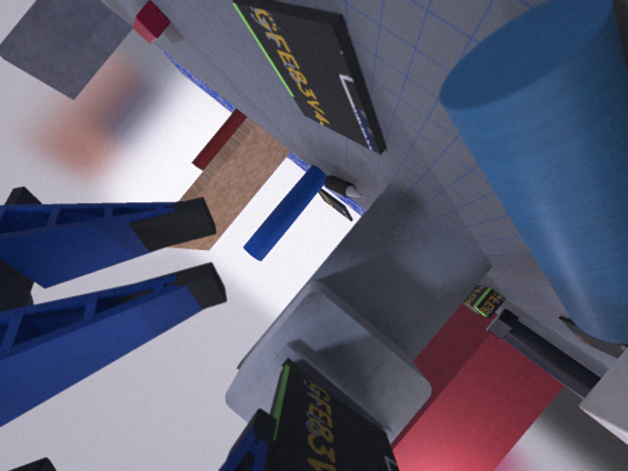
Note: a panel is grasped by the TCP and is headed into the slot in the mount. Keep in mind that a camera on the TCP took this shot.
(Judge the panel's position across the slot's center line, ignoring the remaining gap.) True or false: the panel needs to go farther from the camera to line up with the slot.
False
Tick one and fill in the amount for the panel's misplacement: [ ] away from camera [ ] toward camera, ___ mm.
Away from camera, 1 mm
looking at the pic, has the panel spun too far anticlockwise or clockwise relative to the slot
anticlockwise
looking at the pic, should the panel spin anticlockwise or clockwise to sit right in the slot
clockwise
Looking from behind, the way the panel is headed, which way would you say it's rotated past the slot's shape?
Counterclockwise.
